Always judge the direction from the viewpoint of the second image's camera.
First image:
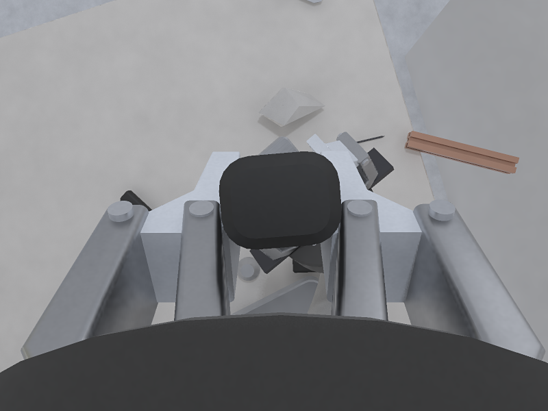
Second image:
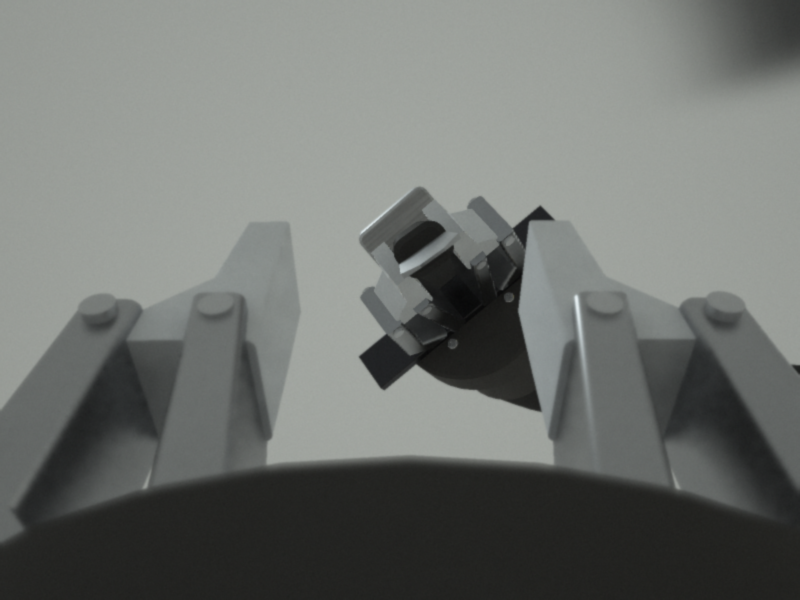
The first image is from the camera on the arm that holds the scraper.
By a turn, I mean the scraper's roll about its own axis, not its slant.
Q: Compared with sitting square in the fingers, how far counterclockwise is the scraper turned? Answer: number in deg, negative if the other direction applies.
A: -5
